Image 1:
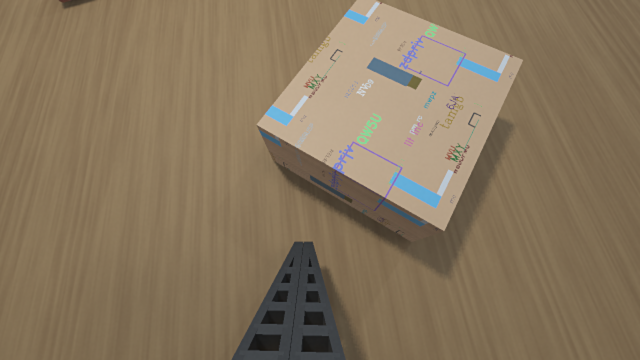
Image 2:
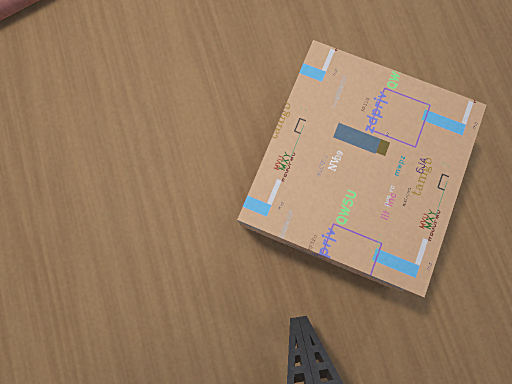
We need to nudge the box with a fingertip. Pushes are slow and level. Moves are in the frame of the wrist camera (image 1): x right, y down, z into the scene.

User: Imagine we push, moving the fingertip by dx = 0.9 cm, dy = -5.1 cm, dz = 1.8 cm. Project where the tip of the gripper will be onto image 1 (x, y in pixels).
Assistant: (322, 144)

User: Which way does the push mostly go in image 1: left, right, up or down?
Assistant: up

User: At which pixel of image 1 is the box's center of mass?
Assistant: (385, 115)

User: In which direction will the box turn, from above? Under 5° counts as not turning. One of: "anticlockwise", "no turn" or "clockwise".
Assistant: clockwise
